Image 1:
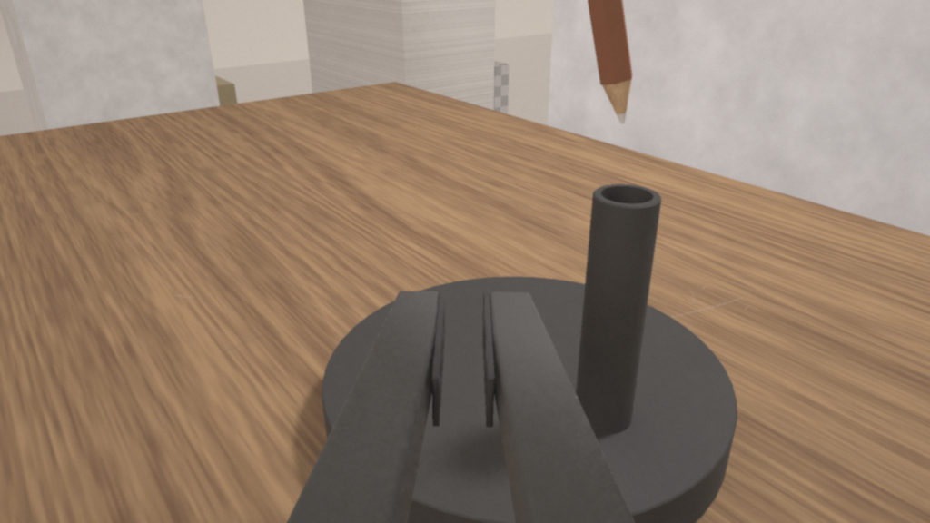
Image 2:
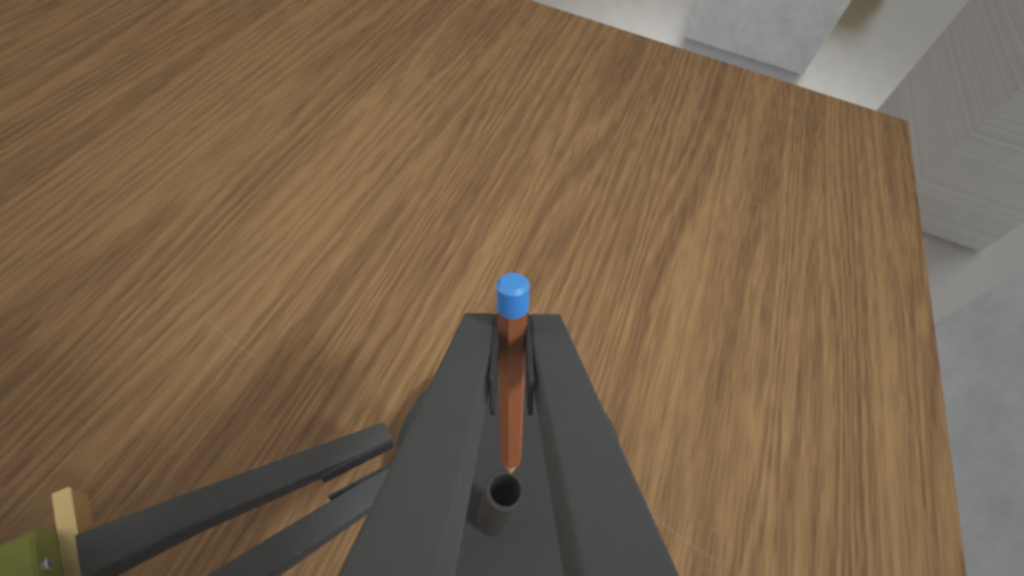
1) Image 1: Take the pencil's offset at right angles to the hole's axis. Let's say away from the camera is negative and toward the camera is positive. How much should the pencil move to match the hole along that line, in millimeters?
+1.1 mm
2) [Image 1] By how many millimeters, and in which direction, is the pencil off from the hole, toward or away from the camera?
1.1 mm away from the camera
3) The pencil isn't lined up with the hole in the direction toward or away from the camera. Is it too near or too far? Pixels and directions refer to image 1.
Too far
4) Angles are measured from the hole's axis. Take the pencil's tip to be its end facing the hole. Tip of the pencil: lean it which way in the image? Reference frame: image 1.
Left
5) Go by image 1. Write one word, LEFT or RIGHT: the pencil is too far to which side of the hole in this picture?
LEFT
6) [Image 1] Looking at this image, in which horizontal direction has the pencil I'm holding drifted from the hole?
To the left.
